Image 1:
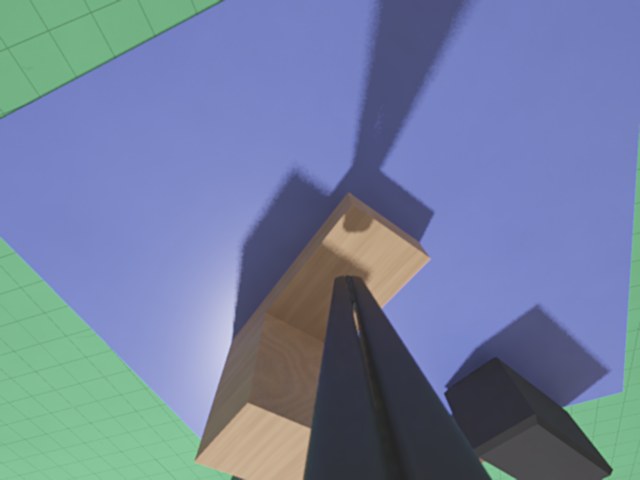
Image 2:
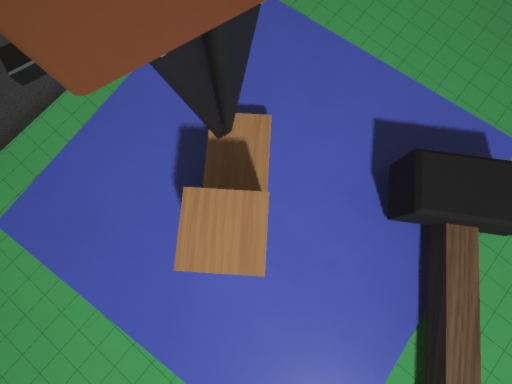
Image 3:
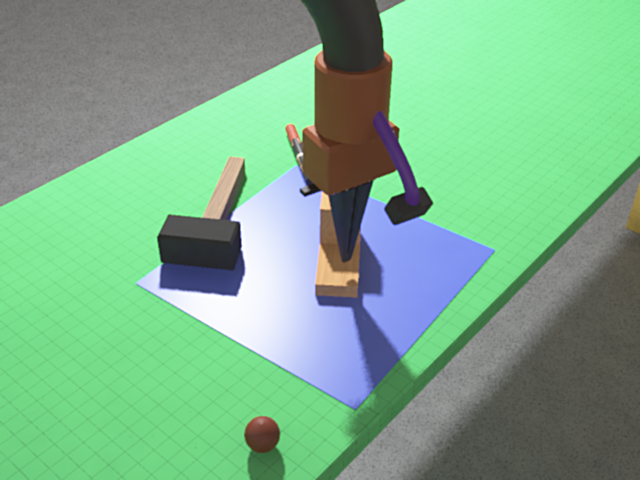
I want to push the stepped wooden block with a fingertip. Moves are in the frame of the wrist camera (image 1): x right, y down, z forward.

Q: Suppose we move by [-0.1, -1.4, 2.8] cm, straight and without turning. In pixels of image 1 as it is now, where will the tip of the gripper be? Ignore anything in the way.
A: [341, 245]

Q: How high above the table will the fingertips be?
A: 0.1 cm

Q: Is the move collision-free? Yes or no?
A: No

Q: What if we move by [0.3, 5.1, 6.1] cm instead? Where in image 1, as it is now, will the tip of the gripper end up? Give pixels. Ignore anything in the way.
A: [343, 348]

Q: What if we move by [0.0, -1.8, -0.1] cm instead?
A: [348, 238]

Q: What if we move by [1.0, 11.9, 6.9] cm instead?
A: [354, 446]

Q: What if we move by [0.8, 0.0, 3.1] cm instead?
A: [356, 271]
